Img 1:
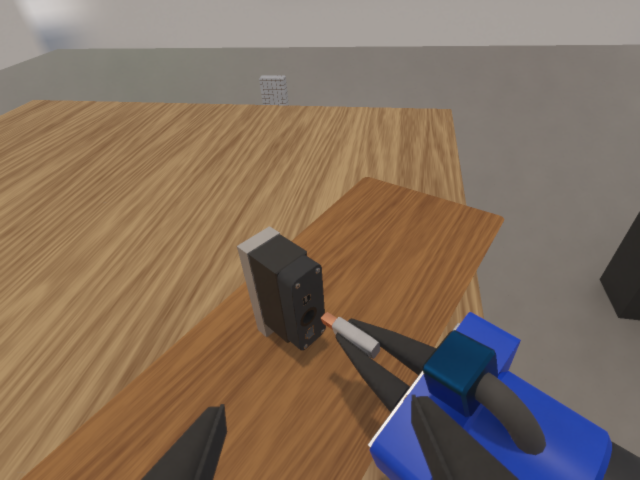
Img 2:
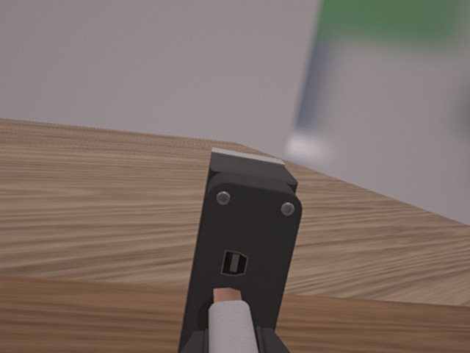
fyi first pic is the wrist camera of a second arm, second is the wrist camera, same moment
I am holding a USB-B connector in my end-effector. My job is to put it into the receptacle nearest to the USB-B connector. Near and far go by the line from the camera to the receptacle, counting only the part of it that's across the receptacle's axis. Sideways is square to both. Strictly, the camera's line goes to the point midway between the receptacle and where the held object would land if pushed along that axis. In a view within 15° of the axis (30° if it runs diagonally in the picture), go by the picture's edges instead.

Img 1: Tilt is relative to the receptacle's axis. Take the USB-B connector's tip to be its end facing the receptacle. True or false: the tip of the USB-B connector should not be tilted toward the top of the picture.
False
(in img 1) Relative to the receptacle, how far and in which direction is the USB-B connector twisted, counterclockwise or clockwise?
It's twisted 12° counterclockwise.
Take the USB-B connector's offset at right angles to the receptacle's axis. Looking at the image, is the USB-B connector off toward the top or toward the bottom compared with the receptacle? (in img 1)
It's off toward the bottom of the image.
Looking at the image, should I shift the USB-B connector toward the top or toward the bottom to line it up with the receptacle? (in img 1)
Shift it toward the top of the image.
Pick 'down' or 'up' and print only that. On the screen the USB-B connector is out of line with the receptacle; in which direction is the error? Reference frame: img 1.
down
